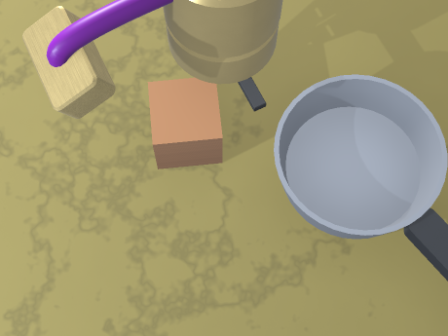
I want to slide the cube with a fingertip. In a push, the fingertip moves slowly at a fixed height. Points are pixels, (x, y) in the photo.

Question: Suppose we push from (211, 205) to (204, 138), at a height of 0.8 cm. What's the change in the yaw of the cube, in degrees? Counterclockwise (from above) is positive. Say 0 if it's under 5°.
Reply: 33
